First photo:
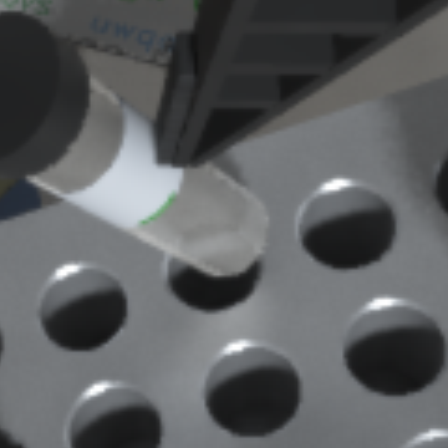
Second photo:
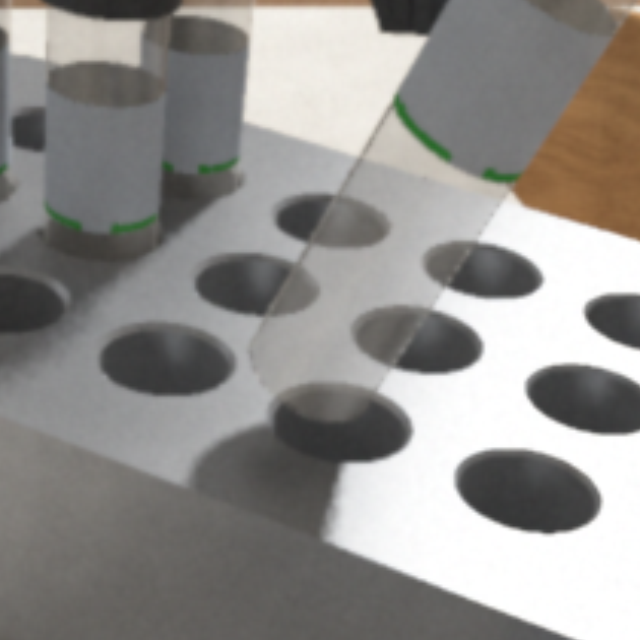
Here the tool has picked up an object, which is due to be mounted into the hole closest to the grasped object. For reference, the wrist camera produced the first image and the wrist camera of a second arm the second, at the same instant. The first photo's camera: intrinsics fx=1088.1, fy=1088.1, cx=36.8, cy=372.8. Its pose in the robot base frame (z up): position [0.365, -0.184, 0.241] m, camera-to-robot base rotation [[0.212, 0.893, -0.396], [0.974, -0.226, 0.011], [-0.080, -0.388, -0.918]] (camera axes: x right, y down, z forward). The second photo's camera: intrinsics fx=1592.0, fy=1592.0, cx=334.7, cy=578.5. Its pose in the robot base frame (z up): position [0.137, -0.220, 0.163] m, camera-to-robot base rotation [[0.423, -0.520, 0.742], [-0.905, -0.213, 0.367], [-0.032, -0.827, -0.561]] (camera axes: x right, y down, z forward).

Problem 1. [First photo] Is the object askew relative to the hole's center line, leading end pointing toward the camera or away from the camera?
away
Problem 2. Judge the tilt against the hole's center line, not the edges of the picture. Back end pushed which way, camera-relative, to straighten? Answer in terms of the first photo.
Away from the camera.
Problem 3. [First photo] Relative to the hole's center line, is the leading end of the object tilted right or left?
right
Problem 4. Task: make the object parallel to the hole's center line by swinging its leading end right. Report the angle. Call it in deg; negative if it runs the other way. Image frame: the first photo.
-20
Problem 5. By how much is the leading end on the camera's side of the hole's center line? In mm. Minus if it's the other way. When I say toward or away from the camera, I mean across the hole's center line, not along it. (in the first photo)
-2.8
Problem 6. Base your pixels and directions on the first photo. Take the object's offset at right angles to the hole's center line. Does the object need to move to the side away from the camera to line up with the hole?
No
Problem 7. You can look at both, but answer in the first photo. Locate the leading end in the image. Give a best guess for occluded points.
(228, 233)
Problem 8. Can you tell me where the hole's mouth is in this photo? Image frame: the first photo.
(212, 267)
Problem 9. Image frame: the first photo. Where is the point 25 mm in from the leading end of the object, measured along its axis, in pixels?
(162, 192)
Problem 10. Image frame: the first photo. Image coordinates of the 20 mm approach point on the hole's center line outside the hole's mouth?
(199, 211)
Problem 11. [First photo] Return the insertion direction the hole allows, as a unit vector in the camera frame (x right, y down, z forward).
[0.24, 0.34, 0.91]
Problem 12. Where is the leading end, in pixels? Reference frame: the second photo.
(304, 380)
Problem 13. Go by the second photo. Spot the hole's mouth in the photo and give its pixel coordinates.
(340, 421)
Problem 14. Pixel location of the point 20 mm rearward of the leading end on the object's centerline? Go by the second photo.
(391, 242)
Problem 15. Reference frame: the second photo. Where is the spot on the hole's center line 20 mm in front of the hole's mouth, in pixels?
(363, 264)
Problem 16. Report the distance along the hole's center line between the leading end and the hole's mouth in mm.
5.2 mm
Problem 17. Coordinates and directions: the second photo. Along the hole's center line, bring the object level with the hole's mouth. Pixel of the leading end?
(299, 419)
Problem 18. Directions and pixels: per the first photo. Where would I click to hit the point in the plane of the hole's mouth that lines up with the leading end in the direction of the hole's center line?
(231, 247)
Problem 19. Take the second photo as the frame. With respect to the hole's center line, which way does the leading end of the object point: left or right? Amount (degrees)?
21° left
